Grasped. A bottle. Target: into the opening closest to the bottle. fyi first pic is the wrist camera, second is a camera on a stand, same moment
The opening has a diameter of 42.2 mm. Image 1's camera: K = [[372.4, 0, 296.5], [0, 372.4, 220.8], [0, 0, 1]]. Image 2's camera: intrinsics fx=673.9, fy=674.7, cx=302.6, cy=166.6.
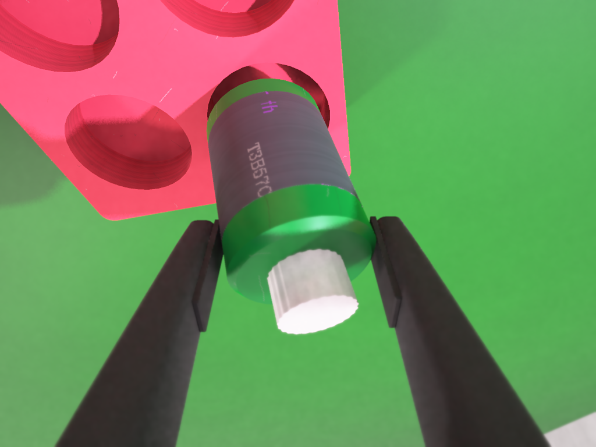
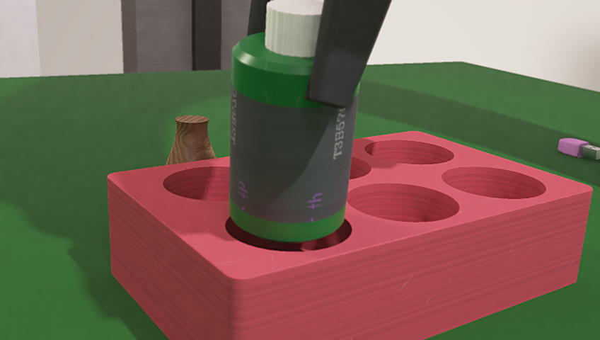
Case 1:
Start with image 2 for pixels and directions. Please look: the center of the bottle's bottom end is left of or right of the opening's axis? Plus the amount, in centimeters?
0.08 cm left
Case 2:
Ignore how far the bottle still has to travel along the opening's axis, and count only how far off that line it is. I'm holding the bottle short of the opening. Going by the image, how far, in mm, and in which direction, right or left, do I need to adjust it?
0.8 mm, right
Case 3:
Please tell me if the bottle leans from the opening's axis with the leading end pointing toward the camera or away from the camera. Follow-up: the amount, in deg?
10° away
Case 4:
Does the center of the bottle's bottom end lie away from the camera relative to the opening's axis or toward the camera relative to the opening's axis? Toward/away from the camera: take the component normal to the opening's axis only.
away
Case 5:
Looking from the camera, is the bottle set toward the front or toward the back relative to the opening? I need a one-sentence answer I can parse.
It is set toward the back.
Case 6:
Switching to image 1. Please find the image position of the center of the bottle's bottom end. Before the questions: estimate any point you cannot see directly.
[263, 127]
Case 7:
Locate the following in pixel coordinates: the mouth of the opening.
[269, 121]
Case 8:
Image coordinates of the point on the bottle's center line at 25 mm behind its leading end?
[278, 179]
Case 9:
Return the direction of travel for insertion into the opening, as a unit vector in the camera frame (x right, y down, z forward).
[-0.07, -0.76, 0.64]
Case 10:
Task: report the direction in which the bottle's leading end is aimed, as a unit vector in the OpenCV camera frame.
[-0.23, -0.77, 0.59]
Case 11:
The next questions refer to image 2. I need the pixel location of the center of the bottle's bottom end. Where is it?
[286, 214]
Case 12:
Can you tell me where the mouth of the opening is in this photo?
[288, 225]
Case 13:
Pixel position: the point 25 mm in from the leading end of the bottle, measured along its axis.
[291, 146]
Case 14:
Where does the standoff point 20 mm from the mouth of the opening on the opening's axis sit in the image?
[291, 168]
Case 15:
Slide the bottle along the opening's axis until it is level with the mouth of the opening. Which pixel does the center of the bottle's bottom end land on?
[286, 223]
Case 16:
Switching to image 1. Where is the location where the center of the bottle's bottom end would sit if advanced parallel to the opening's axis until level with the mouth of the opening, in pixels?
[263, 121]
